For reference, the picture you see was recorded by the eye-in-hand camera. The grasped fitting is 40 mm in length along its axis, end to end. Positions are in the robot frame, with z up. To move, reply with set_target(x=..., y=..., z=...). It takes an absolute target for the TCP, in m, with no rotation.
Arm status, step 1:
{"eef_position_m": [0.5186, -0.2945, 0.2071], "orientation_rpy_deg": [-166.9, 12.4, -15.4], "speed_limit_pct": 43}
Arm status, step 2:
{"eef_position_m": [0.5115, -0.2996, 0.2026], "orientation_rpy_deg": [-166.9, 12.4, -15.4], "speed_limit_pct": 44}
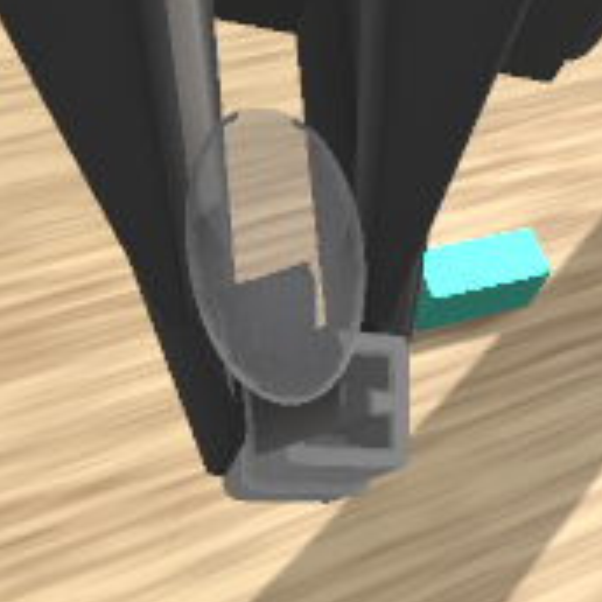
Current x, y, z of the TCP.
[0.5115, -0.2996, 0.2026]
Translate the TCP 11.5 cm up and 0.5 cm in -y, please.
set_target(x=0.5115, y=-0.3046, z=0.3176)
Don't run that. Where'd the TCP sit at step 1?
[0.5186, -0.2945, 0.2071]
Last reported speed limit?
44%
